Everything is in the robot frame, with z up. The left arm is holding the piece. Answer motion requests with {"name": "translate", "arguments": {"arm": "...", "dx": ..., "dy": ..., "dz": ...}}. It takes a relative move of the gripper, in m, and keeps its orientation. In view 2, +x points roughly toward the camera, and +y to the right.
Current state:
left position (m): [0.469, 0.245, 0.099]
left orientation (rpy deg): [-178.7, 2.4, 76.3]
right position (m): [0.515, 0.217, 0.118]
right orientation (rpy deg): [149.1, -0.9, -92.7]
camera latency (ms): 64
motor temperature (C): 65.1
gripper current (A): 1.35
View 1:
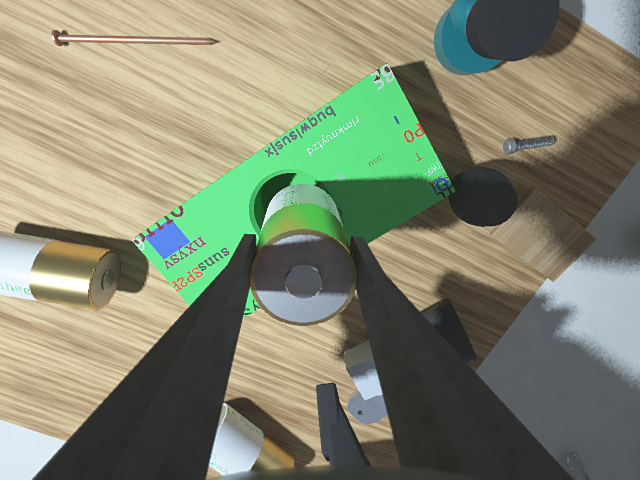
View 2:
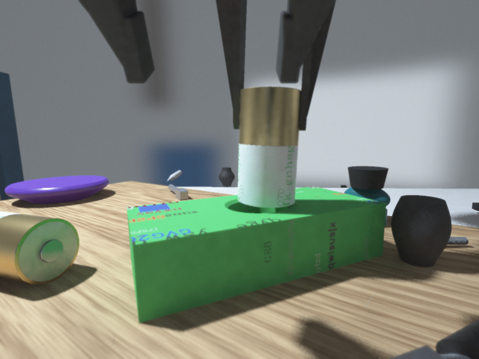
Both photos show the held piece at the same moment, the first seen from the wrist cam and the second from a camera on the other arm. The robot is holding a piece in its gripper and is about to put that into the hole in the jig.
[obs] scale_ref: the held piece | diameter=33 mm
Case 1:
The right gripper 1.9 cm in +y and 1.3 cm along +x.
{"name": "translate", "arguments": {"arm": "right", "dx": 0.013, "dy": 0.019, "dz": 0.000}}
